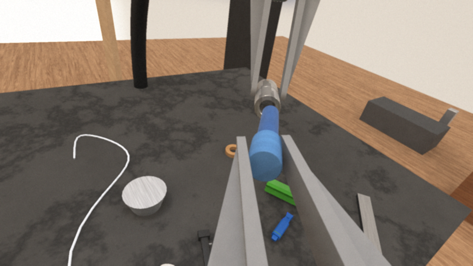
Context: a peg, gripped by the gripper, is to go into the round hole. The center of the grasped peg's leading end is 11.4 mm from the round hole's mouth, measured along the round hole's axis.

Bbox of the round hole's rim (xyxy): [259, 100, 275, 115]
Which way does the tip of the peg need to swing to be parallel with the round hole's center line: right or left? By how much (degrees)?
Left, 3.5°
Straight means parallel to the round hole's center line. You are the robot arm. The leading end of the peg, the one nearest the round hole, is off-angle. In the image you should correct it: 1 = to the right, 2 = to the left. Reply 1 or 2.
2
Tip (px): (270, 113)
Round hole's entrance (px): (267, 108)
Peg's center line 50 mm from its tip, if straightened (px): (272, 145)
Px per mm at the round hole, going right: 1.2
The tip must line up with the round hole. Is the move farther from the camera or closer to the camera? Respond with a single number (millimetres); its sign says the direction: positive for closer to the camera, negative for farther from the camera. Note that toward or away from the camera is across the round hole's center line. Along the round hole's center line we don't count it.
0
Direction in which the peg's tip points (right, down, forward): [0.17, -0.38, 0.91]
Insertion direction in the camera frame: [0.10, -0.46, 0.88]
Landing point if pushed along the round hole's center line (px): (269, 108)
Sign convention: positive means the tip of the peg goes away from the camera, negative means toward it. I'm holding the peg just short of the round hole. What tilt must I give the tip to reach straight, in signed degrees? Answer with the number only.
-5.0
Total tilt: 6.1°
